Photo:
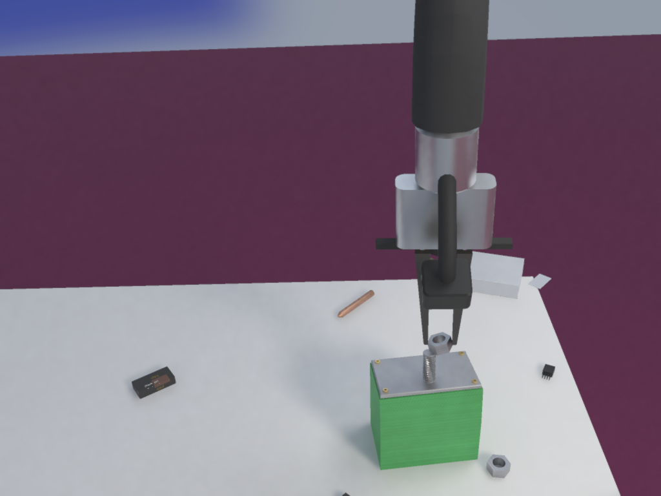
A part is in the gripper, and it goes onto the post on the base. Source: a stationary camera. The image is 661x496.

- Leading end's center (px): [441, 348]
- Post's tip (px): [429, 352]
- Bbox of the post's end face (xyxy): [423, 348, 435, 355]
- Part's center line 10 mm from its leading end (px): [438, 339]
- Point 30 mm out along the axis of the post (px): [429, 324]
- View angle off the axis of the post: 56°
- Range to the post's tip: 67.1 cm
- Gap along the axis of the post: 2.8 mm
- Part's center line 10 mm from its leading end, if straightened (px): [441, 339]
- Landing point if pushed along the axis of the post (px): [441, 350]

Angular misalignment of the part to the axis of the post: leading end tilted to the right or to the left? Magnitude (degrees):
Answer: Right, 14°

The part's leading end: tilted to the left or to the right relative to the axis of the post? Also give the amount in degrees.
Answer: Right, 14°

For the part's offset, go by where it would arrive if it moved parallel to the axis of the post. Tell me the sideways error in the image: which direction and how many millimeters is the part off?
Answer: Right, 10.7 mm

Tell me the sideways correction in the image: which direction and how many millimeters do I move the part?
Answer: Left, 10.7 mm

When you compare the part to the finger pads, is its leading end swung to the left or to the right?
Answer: Right
